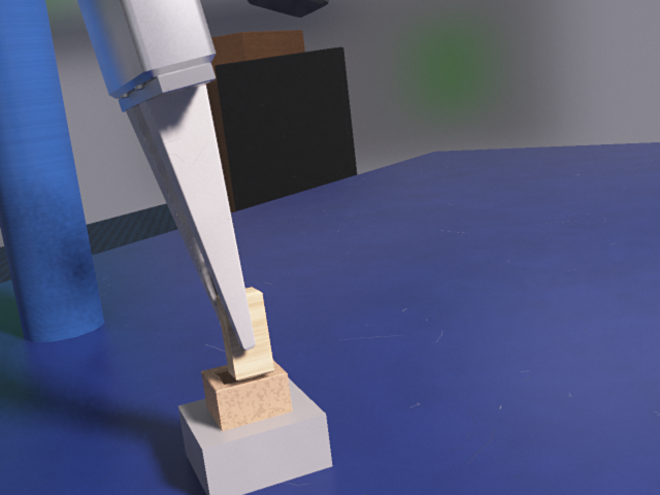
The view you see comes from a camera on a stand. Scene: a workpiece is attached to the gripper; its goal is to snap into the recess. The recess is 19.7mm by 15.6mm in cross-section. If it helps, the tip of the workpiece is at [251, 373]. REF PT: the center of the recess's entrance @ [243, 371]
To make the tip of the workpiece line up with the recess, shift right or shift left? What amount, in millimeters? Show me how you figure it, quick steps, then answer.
Lower end at [251, 373], recess at [243, 371]
Gap along the axis ≈ 2.2 mm
Pushed straight in, it lands at [252, 378]
Its miss has a component of 8.2 px right
Scale that way ≈ 2.39 px/mm
Offset = 8.2 / 2.39 = 3.4 mm
So: 3.4 mm left
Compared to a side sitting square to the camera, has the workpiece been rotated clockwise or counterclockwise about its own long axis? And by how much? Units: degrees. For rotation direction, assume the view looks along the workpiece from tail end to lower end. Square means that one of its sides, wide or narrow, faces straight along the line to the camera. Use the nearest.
13 deg counterclockwise
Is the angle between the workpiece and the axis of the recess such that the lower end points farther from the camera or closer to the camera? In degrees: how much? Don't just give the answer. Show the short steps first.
Lower end at [251, 373]
10 mm back along its center line: [247, 350]
If it were straight, that would be at [248, 350]
The difference has a component of 0.5 px farther from the camera
At about 0.81 px/mm, that's 0.5 / 0.81 = 0.6 mm
Its tail end leans asin(0.6 / 10) = 3° that way, so its lower end points closer to the camera
So: 3 deg closer
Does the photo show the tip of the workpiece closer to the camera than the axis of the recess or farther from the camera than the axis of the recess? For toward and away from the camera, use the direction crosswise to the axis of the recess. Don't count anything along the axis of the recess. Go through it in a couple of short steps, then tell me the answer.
Lower end at [251, 373], recess at [243, 371]
Gap along the axis ≈ 2.2 mm
Pushed straight in, it lands at [252, 378]
Its miss has a component of 7.9 px closer to the camera
Scale that way ≈ 0.87 px/mm
Offset = 7.9 / 0.87 = 9.1 mm
So: Closer
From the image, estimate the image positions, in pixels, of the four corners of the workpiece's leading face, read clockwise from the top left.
[231, 374], [264, 366], [271, 372], [238, 380]
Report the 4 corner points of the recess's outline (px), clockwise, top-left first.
[216, 371], [259, 360], [270, 371], [225, 383]
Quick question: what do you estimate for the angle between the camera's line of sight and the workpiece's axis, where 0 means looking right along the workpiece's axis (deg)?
72
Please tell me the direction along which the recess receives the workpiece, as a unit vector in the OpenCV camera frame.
[0.11, 0.97, 0.22]
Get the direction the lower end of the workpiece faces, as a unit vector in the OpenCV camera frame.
[0.14, 0.98, 0.16]
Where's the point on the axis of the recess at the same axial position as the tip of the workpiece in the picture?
[242, 366]
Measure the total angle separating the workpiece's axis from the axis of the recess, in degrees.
4
